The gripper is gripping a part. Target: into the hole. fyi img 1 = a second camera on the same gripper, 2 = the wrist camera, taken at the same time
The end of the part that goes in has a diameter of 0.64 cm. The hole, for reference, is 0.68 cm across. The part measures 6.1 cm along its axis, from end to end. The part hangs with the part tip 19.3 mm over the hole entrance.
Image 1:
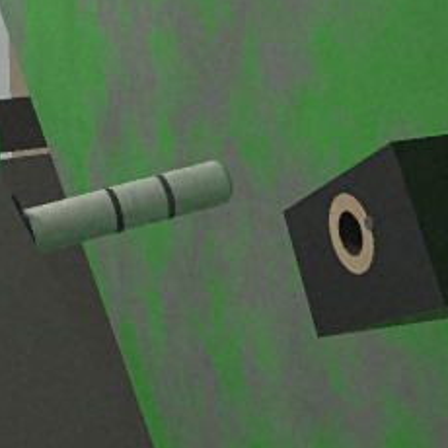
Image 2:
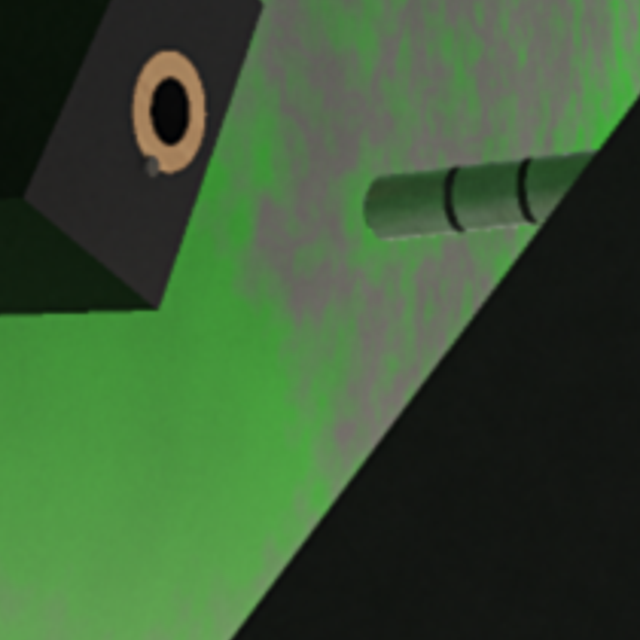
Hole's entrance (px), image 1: (350, 233)
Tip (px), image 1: (225, 180)
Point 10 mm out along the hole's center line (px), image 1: (285, 242)
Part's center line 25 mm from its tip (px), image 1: (57, 225)
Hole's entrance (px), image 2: (170, 111)
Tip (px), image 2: (374, 209)
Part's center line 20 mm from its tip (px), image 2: (564, 187)
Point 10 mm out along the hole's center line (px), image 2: (266, 105)
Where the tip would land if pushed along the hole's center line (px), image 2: (192, 217)
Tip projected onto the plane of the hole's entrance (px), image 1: (355, 163)
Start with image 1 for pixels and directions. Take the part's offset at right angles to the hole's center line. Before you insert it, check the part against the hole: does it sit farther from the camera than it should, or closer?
Closer
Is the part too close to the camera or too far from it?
Too close
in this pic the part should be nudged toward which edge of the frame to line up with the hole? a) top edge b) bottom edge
b
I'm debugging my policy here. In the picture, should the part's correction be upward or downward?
Downward
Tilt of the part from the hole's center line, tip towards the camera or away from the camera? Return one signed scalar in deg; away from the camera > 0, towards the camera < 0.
+1
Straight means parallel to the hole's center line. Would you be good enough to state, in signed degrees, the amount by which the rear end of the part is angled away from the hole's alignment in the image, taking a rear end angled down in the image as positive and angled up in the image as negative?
+7°
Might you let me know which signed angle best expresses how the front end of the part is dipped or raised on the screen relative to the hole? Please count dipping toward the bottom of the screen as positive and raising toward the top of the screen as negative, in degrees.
-7°
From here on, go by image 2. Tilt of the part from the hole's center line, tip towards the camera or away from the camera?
Away
